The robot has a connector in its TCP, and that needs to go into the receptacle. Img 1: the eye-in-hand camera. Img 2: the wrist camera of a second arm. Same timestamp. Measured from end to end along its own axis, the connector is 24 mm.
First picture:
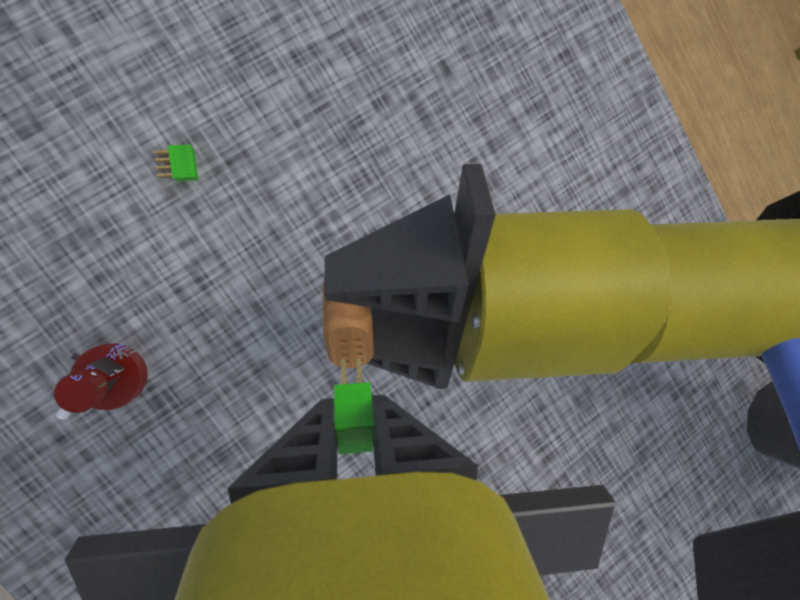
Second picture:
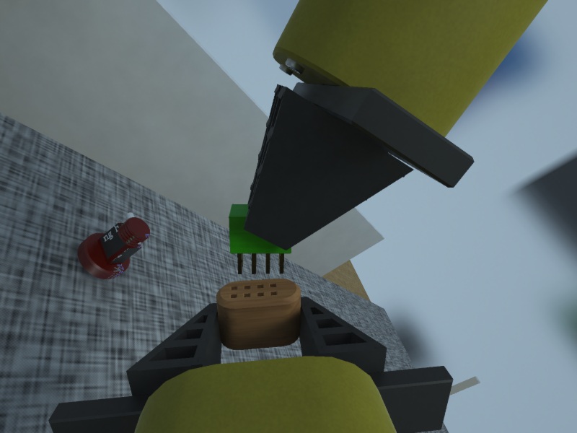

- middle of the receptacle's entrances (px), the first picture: (350, 351)
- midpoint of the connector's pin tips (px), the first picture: (351, 371)
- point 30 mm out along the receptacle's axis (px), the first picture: (355, 434)
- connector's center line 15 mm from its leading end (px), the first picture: (353, 413)
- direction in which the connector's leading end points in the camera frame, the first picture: [-0.11, -0.79, 0.60]
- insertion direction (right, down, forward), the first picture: [-0.11, -0.81, 0.57]
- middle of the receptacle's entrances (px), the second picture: (253, 290)
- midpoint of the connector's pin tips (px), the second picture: (260, 269)
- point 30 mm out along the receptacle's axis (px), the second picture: (249, 219)
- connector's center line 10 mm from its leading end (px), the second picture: (261, 245)
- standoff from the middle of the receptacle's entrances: 9.3 mm
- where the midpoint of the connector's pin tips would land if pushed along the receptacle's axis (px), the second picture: (261, 289)
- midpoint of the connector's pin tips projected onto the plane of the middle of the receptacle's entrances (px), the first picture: (350, 347)
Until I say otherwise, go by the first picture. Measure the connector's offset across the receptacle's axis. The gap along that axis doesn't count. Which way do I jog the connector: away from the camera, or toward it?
away
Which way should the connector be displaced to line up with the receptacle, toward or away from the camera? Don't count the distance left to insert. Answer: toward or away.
away
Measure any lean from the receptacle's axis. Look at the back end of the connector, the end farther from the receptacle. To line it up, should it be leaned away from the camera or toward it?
Away
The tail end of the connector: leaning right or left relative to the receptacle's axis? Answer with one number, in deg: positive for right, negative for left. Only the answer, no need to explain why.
0
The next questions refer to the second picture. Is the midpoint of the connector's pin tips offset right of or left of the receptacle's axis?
right
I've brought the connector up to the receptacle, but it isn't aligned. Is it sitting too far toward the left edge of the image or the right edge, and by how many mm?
The right edge, 3.2 mm
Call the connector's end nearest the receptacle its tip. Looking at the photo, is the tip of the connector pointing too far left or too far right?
It's pointing too far left.
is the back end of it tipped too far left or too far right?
right
